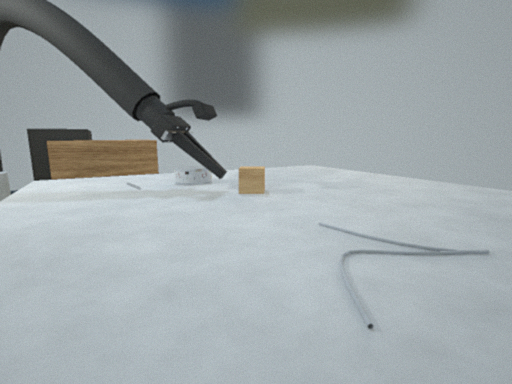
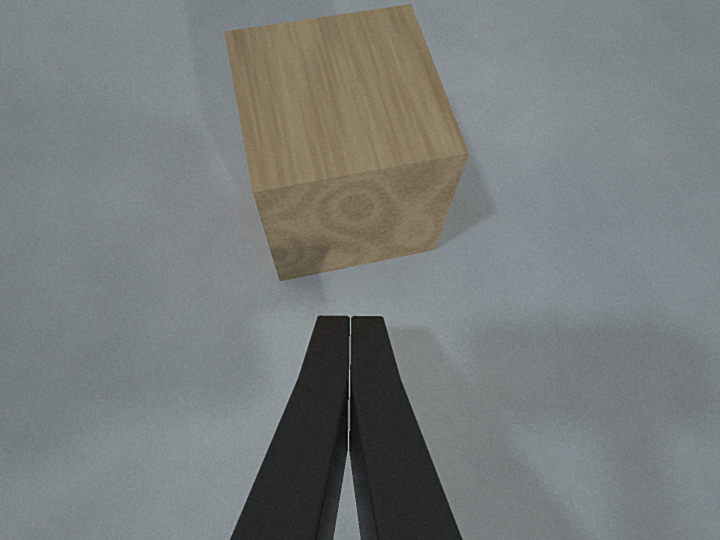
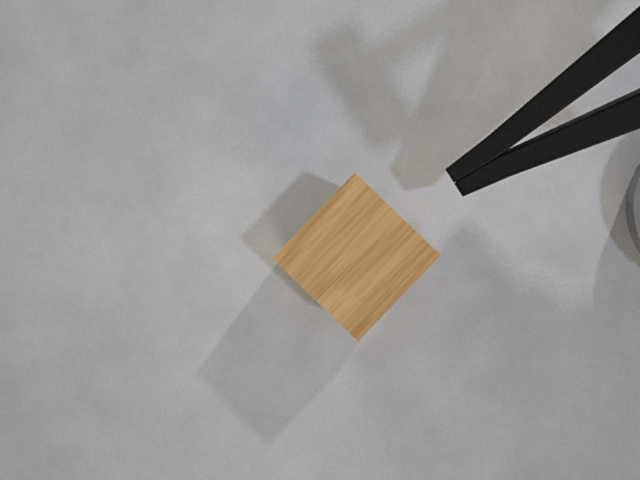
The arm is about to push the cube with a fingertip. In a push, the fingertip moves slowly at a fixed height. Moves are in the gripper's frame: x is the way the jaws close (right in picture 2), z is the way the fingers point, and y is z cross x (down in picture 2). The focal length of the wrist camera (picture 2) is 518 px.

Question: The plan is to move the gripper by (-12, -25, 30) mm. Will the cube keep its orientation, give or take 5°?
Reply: No.
